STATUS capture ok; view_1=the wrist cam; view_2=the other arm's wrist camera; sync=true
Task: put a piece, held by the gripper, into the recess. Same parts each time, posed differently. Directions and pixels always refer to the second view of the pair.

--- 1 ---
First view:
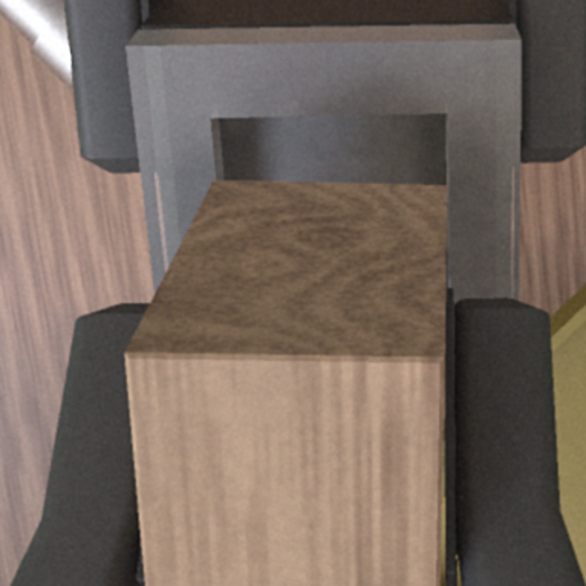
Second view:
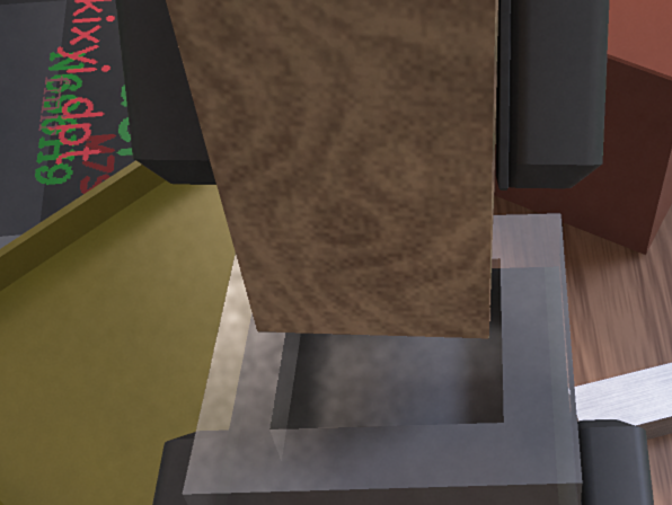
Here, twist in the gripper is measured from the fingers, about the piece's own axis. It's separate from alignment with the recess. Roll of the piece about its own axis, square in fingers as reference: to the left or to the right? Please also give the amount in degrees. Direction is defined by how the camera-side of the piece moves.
2 degrees left

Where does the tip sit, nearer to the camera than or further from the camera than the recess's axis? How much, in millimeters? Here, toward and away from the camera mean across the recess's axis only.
2.5 mm further

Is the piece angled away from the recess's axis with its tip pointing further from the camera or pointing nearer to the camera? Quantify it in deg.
1 degree further

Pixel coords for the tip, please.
(384, 256)

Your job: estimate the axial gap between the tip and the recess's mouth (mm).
8.5

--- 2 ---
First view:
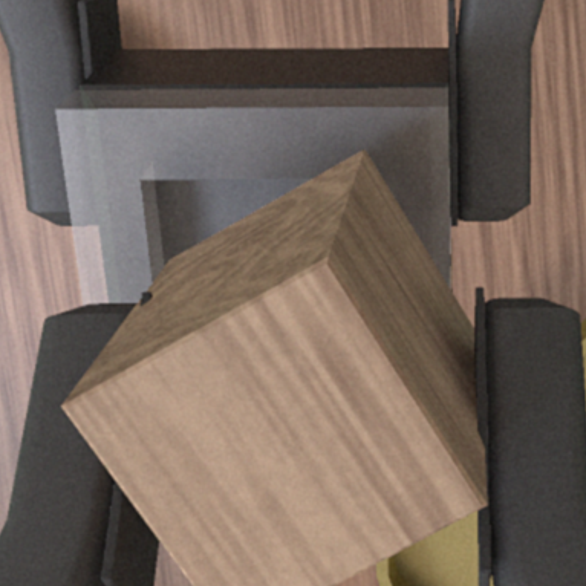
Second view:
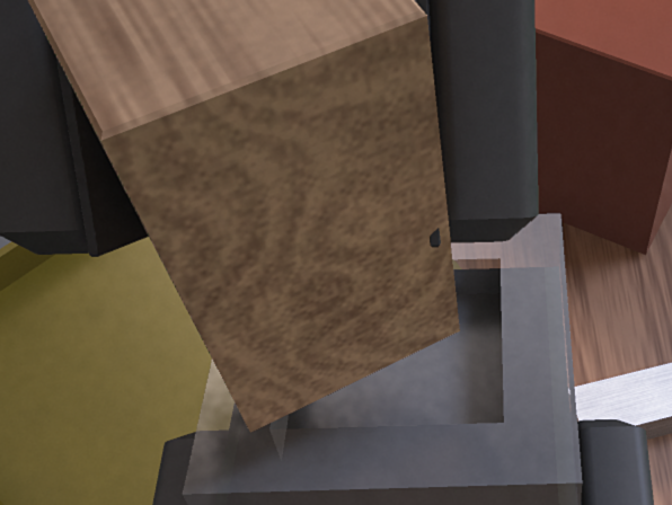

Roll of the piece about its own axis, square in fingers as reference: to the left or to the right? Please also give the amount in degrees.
29 degrees right

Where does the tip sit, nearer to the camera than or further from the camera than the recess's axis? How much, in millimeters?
0.4 mm nearer

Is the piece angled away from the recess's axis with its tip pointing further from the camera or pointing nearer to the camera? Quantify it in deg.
6 degrees further

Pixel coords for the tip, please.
(310, 302)

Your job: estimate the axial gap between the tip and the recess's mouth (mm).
7.3

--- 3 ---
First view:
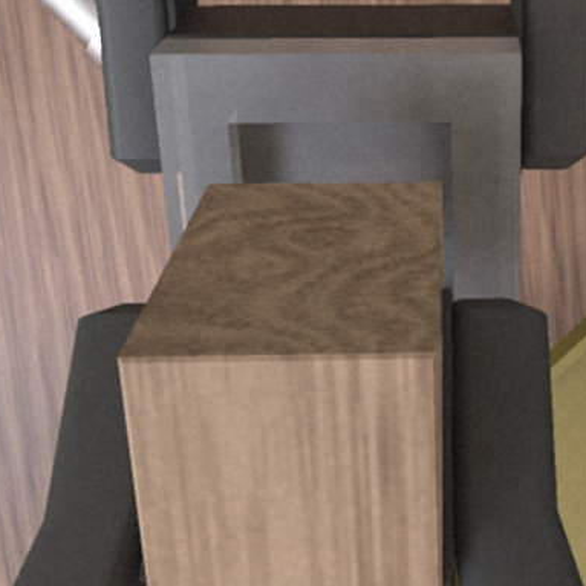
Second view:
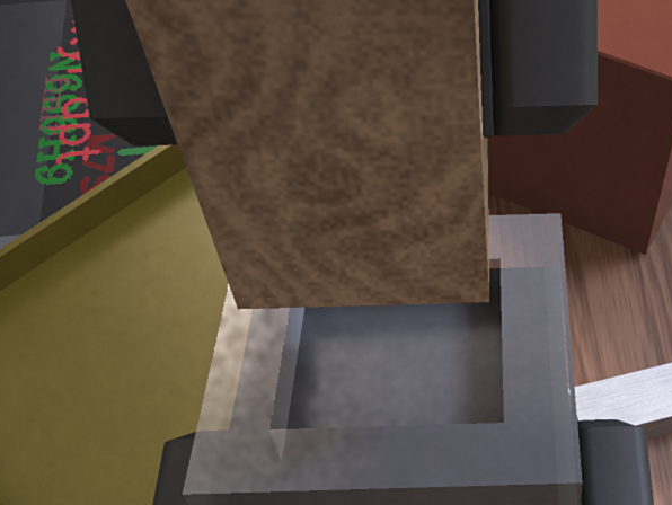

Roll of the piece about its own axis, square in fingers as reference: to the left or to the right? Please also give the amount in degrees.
0 degrees

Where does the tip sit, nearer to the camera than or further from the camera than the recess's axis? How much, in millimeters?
0.0 mm

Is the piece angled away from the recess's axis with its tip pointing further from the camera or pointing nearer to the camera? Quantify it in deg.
0 degrees

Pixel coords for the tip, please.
(372, 222)

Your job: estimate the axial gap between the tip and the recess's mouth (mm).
14.8

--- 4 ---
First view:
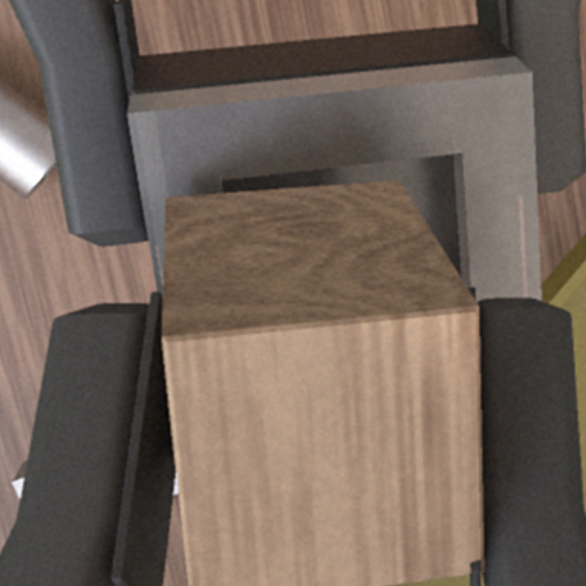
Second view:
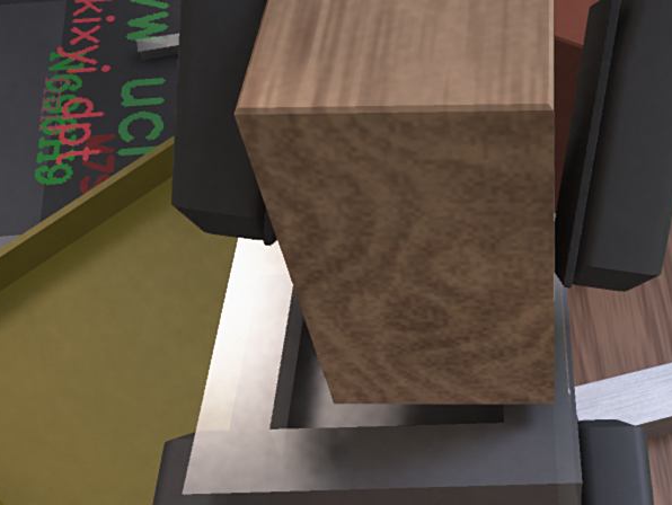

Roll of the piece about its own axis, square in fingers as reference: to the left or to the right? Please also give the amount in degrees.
1 degree right

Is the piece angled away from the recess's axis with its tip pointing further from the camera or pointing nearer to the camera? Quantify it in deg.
3 degrees further

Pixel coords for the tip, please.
(450, 320)

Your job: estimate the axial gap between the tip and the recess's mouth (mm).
2.3

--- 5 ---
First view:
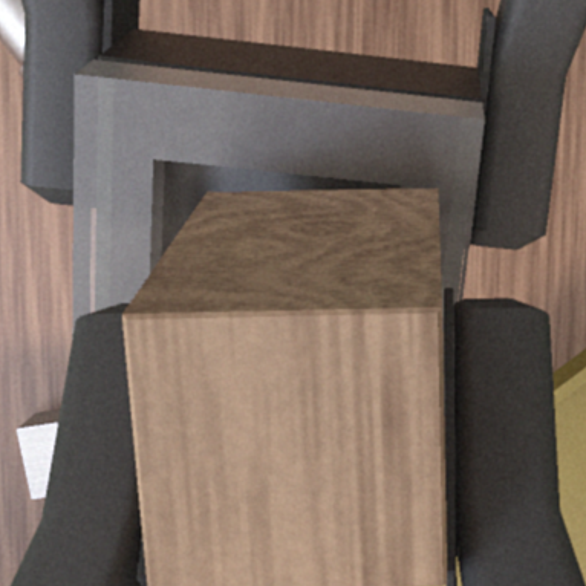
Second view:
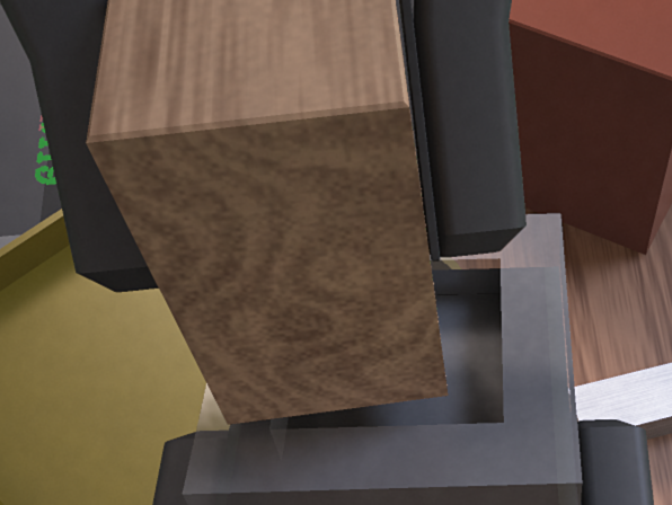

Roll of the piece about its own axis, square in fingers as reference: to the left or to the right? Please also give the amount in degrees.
0 degrees

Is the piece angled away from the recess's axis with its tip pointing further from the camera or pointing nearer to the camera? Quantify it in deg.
3 degrees further

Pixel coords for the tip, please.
(334, 326)

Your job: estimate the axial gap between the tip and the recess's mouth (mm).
2.0

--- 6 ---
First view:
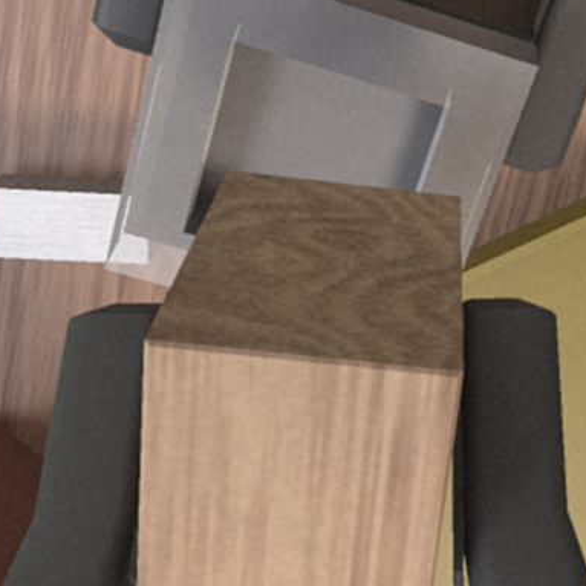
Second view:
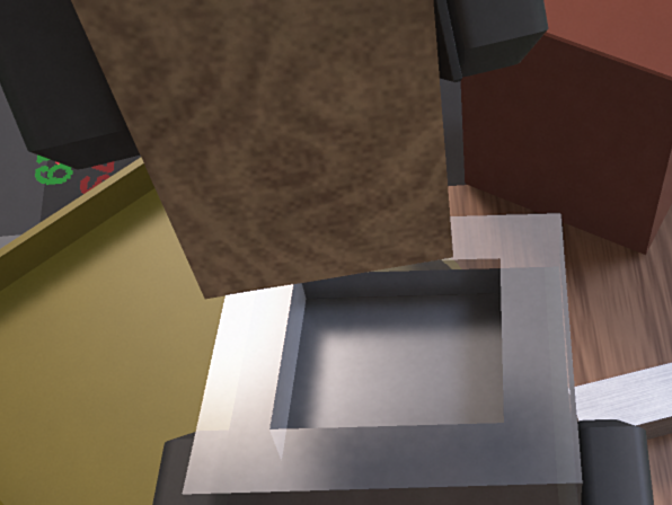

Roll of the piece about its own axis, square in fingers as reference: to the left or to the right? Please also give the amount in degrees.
8 degrees left

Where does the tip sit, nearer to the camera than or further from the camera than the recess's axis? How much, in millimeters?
3.2 mm further

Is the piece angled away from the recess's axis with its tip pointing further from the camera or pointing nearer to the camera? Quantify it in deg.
6 degrees further

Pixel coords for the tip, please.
(317, 191)

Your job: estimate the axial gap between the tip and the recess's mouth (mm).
16.6
